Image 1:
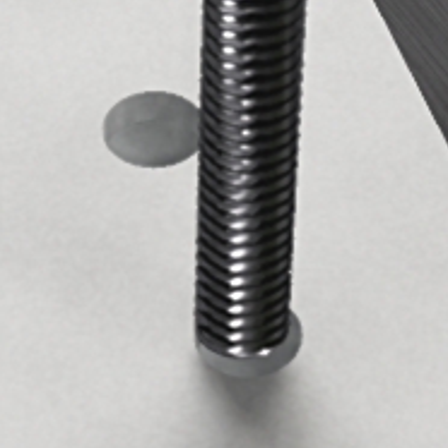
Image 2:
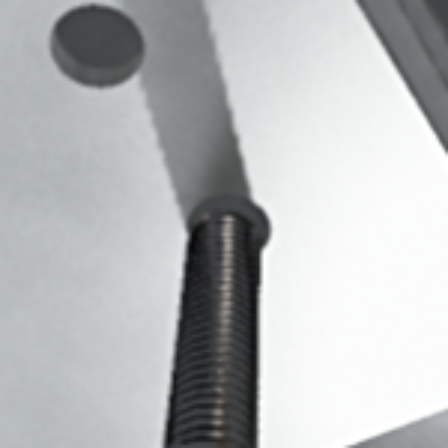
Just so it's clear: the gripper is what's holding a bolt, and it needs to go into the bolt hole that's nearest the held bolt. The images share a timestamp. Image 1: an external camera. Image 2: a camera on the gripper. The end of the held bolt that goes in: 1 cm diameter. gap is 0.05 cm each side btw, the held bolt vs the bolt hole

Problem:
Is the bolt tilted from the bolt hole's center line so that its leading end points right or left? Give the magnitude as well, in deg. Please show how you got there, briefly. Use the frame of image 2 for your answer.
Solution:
Leading end at (224, 242)
30 mm back along its center line: (215, 375)
If it were straight, that would be at (213, 407)
The difference has a component of 0.1 px right
At about 9.19 px/mm, that's 0.1 / 9.19 = 0.0 mm
Its tail end leans asin(0.0 / 30) = 0° that way
Answer: 0°
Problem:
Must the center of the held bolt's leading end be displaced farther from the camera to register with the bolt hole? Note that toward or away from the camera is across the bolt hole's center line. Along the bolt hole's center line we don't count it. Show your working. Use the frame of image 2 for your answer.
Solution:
Image 2: leading end at (224, 242), bolt hole at (229, 229)
Image 1: leading end at (241, 329), bolt hole at (248, 334)
Let g be the gap along the axis, d the offset away from image 2's camera, and s the offset to the right in image 2
s ≈ -0.5 mm
In image 2 it looks 1.7 mm out along the axis: 0.6 g + 0.8 d = 1.7
In image 1 it looks 0.6 mm out along the axis: 0.63 g - 0.75 d - 0.2 s = 0.6
Solving: g = 1.8 mm, d = 0.8 mm
Answer: no
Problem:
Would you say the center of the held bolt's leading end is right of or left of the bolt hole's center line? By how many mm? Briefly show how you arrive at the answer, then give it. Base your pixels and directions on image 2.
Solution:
Leading end at (224, 242), bolt hole at (229, 229)
Gap along the axis ≈ 1.7 mm
Pushed straight in, it lands at (224, 234)
Its miss has a component of 4.0 px left
Scale that way ≈ 7.91 px/mm
Offset = 4.0 / 7.91 = 0.5 mm
Answer: left, 0.5 mm
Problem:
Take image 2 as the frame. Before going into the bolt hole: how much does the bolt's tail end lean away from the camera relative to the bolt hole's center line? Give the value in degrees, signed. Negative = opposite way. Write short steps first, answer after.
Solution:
Leading end at (224, 242)
30 mm back along its center line: (215, 375)
If it were straight, that would be at (213, 407)
The difference has a component of 30.2 px closer to the camera
At about 6.72 px/mm, that's 30.2 / 6.72 = 4.5 mm
Its tail end leans asin(4.5 / 30) = 9° that way, so its leading end points farther from the camera
Answer: -9
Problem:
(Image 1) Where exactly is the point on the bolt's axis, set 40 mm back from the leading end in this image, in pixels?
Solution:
(254, 13)
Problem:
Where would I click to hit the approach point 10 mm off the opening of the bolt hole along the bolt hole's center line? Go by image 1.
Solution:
(247, 271)
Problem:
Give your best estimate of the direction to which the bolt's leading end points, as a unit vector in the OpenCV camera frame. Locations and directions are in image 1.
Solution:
[-0.06, 0.71, 0.71]
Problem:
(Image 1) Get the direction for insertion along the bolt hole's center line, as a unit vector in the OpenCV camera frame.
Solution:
[-0.03, 0.60, 0.80]
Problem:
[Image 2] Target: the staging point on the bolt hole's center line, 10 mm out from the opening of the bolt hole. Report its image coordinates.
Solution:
(226, 279)
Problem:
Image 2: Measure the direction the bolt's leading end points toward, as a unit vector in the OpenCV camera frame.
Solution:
[0.04, -0.53, 0.85]
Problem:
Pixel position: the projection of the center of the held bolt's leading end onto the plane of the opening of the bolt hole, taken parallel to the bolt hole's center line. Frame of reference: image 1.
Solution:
(241, 340)
